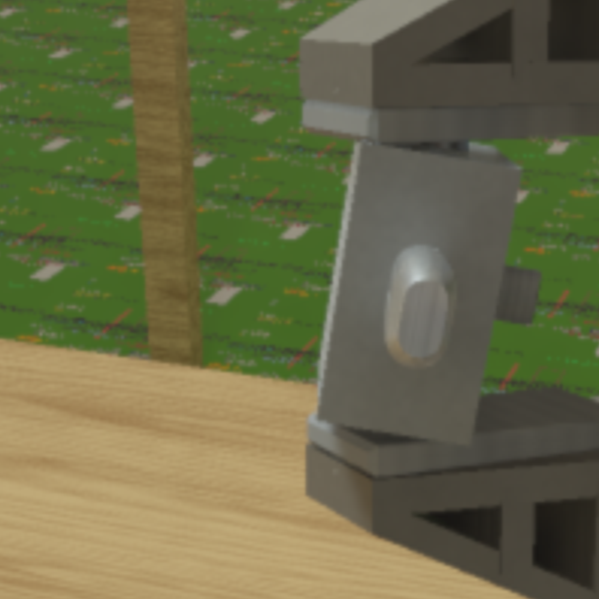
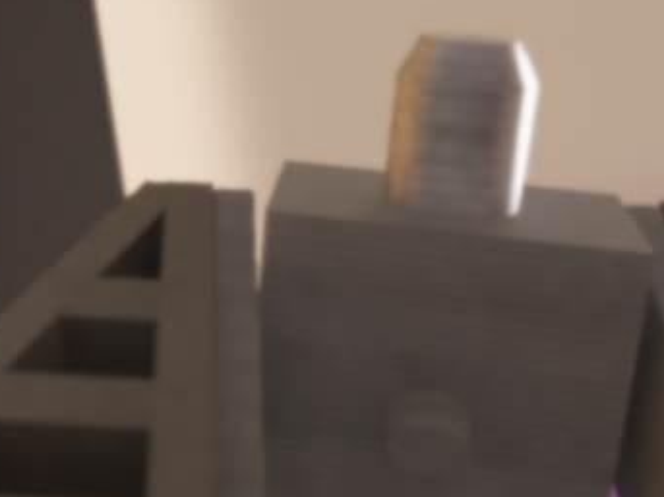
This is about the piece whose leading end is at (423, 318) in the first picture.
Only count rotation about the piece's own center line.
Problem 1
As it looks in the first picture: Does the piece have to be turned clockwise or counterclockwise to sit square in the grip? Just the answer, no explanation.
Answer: Counterclockwise

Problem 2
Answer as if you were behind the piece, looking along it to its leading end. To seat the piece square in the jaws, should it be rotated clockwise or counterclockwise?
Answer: Clockwise

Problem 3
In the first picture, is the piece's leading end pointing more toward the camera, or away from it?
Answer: Toward

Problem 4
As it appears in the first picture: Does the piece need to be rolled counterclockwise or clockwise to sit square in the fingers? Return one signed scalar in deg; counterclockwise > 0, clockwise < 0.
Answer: 10
